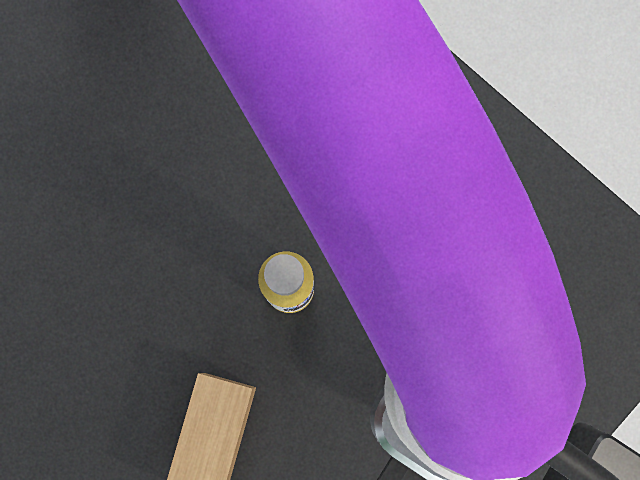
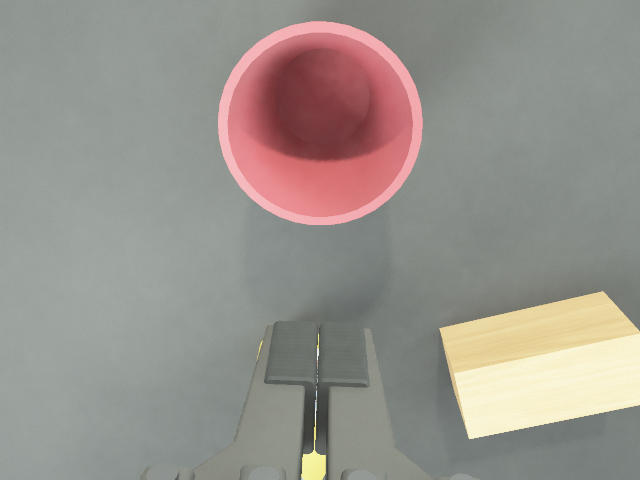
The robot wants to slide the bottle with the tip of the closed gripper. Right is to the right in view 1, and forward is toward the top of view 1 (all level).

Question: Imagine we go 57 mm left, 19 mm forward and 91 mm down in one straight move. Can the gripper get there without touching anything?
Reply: Yes.
